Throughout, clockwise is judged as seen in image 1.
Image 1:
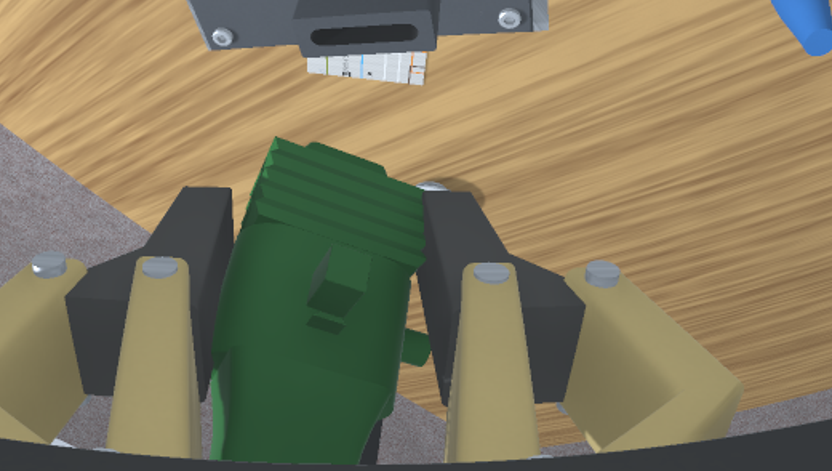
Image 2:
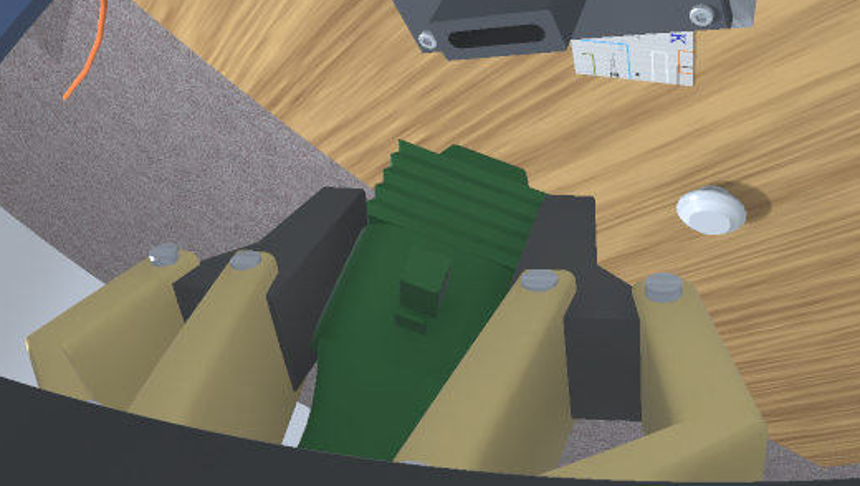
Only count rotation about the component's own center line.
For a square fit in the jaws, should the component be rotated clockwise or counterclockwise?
Counterclockwise
